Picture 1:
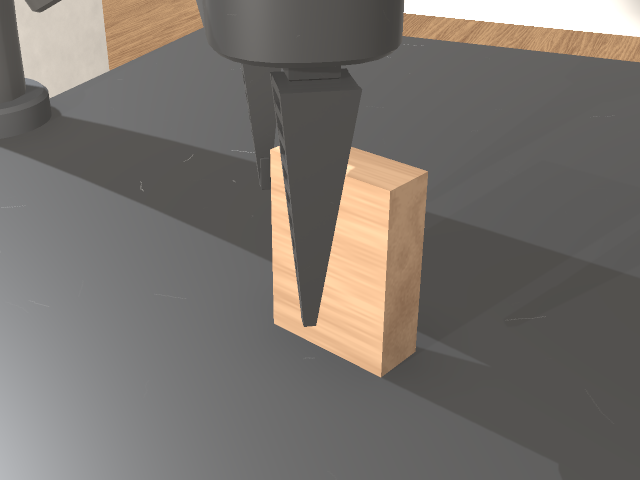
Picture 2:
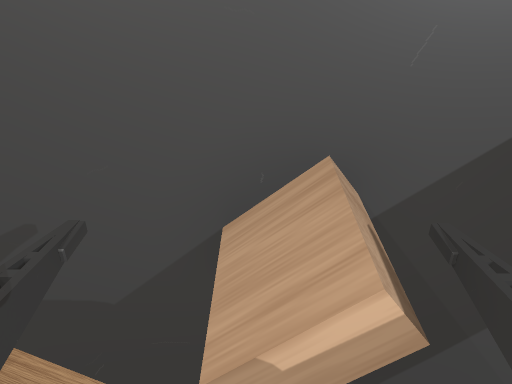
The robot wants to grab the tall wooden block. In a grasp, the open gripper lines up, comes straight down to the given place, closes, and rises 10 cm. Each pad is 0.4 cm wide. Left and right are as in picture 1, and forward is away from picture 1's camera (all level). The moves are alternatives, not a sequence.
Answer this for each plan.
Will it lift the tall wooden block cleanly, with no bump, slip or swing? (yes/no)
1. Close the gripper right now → no
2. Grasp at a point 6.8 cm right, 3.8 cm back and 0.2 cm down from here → no
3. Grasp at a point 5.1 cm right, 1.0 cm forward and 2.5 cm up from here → no
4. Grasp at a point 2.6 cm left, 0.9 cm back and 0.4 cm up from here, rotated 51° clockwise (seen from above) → no
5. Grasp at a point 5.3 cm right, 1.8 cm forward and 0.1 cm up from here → no
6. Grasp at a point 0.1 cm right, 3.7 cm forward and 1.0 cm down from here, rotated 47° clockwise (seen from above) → yes
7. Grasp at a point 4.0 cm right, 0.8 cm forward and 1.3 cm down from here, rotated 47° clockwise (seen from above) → yes
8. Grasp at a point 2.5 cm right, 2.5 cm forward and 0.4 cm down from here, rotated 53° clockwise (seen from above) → yes
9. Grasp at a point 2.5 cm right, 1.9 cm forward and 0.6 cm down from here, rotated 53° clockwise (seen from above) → yes
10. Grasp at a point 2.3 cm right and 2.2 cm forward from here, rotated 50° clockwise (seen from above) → yes
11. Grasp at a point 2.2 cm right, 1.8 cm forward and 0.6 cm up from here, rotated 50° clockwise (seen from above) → yes
